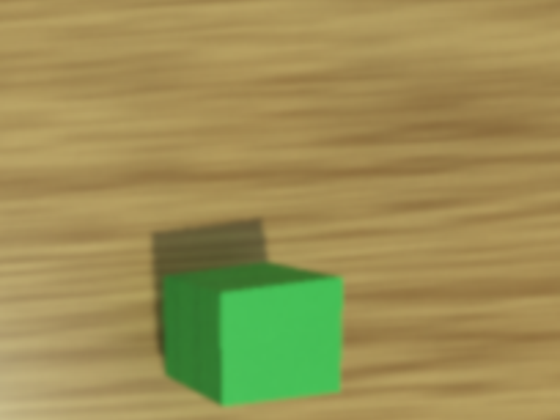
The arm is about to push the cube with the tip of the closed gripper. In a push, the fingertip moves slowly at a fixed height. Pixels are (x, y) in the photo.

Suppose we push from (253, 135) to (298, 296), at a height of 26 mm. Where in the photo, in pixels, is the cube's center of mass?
(246, 330)

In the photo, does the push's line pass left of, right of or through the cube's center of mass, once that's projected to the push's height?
Right of it

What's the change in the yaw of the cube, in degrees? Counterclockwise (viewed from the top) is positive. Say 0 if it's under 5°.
-19
